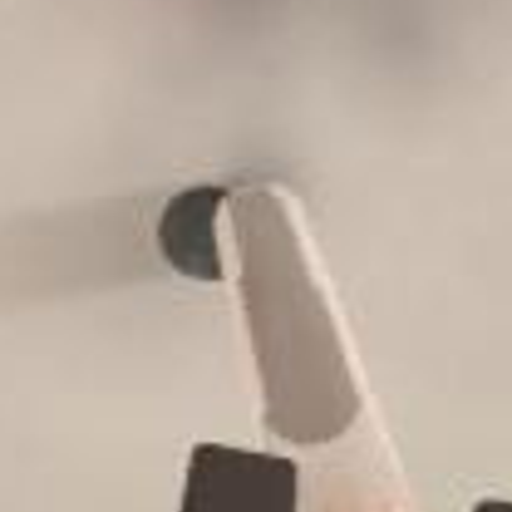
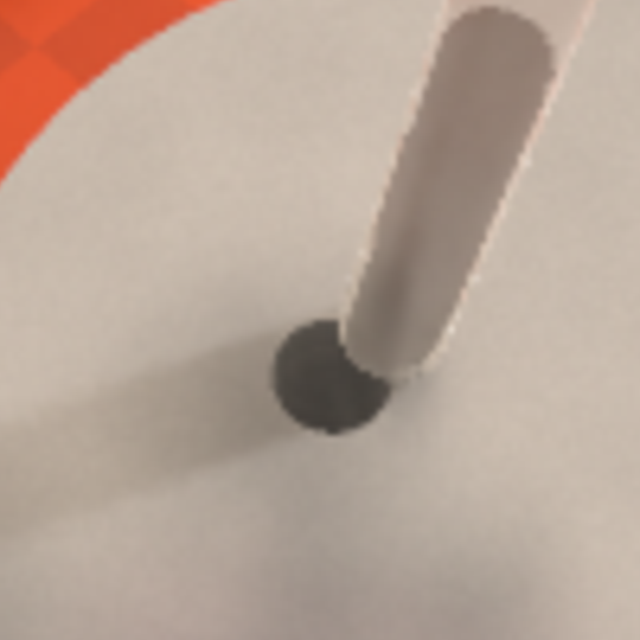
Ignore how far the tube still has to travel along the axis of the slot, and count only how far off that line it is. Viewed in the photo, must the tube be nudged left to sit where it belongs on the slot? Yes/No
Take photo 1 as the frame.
Yes
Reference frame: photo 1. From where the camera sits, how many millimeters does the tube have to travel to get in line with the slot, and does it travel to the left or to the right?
5.3 mm, to the left
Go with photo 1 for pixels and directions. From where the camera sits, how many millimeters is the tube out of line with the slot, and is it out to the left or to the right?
5.3 mm, to the right
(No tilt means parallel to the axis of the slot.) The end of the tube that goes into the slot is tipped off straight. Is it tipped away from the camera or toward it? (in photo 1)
away
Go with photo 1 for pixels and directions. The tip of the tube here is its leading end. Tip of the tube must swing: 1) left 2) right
2
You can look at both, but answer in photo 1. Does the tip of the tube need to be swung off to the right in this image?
Yes.
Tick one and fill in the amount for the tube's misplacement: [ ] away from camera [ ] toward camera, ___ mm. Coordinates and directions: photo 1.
Toward camera, 2.7 mm
